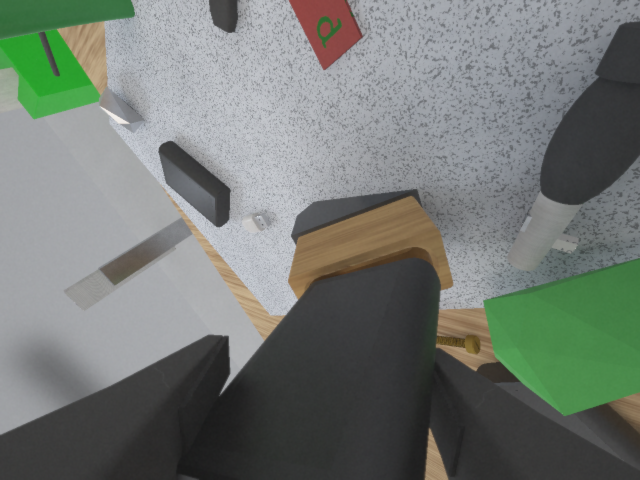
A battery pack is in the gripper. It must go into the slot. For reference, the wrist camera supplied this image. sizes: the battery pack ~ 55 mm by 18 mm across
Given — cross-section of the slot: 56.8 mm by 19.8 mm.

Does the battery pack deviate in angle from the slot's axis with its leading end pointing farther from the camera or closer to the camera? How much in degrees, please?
farther, 7°

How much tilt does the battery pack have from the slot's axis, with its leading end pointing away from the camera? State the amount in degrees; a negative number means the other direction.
7

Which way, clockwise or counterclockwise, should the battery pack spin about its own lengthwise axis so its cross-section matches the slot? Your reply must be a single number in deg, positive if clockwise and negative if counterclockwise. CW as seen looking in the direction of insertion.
6

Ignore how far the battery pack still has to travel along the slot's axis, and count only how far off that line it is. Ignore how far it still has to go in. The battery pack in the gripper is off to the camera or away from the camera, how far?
To the camera, 6.3 mm.

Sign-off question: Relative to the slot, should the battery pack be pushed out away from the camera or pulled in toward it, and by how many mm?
Out away from the camera, 6.3 mm

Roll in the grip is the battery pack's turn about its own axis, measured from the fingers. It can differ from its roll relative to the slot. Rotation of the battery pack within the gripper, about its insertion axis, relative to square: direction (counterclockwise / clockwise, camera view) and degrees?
counterclockwise, 30°

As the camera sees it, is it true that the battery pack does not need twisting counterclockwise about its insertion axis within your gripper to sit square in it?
Yes
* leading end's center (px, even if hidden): (367, 288)
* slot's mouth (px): (369, 282)
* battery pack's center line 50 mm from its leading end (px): (315, 394)
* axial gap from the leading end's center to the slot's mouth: 12.1 mm
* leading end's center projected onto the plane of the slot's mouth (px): (364, 271)
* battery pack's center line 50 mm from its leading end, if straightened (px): (389, 416)
